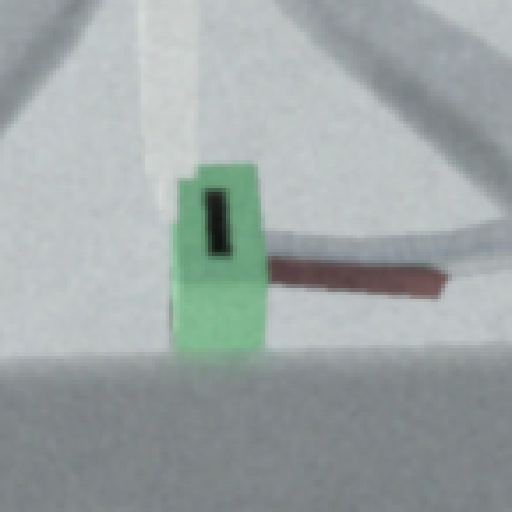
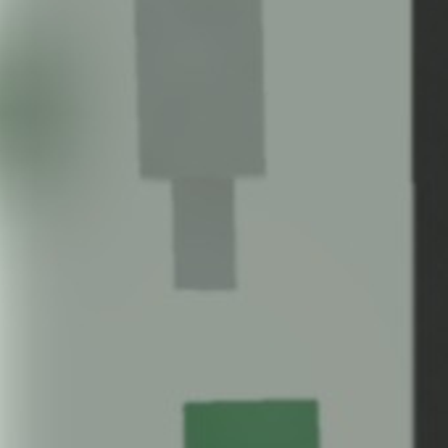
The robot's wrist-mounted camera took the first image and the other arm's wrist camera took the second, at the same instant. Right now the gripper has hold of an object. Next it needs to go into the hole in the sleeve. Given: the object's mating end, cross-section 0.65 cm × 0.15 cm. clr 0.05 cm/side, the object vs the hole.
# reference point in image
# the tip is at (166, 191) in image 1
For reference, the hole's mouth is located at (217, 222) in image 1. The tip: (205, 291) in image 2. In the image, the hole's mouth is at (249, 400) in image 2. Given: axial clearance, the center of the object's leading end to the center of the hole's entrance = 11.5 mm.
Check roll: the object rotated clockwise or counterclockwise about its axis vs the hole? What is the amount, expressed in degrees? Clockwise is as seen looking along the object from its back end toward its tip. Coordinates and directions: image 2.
0°

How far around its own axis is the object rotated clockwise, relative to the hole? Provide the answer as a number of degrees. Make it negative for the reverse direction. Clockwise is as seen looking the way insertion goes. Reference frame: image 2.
0

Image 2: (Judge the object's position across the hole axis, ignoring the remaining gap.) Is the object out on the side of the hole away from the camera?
Yes

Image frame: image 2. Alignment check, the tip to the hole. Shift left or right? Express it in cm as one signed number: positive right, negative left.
0.42

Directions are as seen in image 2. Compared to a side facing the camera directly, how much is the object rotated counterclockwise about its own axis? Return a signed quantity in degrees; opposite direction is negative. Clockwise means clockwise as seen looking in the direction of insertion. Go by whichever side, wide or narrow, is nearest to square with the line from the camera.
0

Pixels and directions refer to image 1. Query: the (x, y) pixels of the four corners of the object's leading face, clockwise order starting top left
(157, 160), (173, 160), (177, 223), (160, 223)

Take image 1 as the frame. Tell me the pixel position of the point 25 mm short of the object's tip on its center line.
(166, 15)

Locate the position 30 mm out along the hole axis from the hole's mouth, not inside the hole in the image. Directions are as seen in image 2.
(241, 104)

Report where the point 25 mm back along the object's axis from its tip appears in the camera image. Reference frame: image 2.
(199, 51)

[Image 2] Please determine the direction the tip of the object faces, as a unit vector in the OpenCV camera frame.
[0.03, 1.00, 0.01]

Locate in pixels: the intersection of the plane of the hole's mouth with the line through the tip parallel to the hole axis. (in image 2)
(208, 401)

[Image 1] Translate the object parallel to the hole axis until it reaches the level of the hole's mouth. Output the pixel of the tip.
(166, 263)
